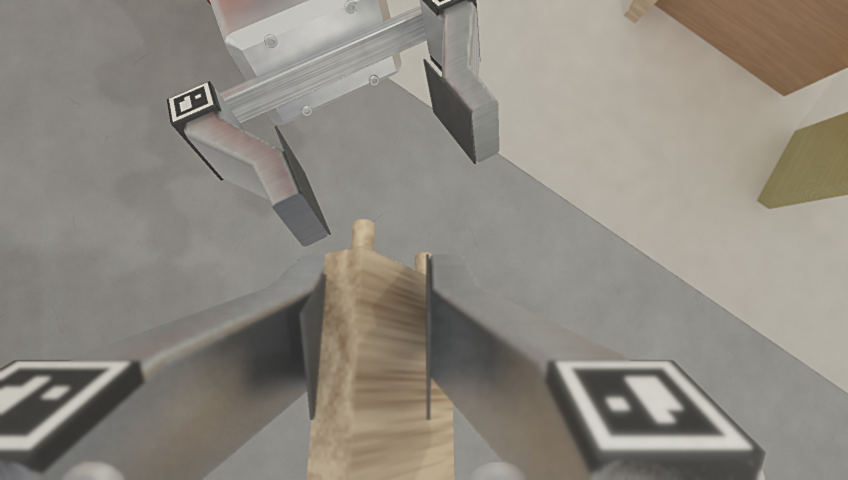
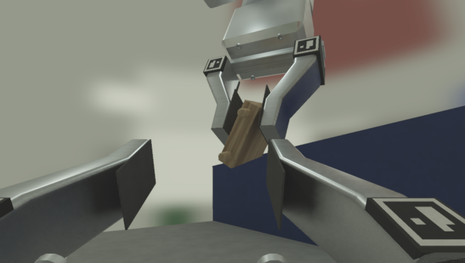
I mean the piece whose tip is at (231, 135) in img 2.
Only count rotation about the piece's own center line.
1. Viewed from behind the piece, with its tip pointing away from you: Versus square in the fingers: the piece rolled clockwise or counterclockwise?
counterclockwise
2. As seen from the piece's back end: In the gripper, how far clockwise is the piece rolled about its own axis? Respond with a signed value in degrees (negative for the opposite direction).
-30
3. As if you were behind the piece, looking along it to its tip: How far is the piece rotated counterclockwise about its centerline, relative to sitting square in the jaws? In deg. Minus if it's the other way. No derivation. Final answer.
30
